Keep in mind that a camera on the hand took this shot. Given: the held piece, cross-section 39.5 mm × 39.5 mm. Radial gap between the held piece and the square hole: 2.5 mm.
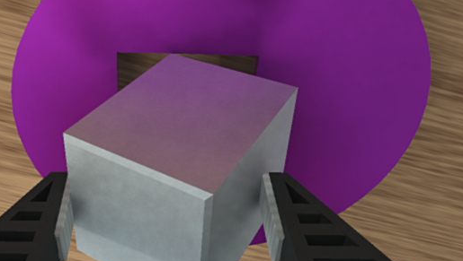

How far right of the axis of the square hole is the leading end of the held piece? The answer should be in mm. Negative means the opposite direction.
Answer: 13

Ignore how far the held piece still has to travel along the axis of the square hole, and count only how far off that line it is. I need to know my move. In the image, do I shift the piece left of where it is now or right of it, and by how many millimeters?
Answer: Left of it, 13 mm

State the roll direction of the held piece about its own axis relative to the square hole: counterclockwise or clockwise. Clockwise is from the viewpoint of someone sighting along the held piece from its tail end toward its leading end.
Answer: Counterclockwise

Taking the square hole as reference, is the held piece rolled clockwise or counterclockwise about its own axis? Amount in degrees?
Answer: 3° counterclockwise

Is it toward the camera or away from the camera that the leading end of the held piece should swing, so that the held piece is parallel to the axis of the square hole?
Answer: Toward

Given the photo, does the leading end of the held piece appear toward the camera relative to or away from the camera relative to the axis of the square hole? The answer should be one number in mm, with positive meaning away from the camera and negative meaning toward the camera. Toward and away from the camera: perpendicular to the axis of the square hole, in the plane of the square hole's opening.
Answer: -3

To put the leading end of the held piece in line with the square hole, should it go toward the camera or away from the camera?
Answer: Away

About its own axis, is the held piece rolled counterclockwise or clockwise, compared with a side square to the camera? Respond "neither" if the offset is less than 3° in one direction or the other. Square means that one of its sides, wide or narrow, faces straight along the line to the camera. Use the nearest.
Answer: Counterclockwise

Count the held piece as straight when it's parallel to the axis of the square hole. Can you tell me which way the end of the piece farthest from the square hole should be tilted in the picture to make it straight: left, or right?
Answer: Right

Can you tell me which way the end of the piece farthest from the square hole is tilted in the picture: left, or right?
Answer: Left
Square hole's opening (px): (183, 110)
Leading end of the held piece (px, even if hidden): (226, 123)
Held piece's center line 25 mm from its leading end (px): (187, 166)
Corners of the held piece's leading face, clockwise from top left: (176, 56), (294, 88), (276, 191), (173, 151)
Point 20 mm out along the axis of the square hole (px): (185, 149)
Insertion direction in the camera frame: [0.06, -0.58, 0.81]
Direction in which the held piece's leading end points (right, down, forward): [0.57, -0.45, 0.69]
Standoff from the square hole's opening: 13 mm
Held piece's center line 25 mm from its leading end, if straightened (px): (236, 180)
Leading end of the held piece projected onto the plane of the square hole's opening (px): (222, 100)
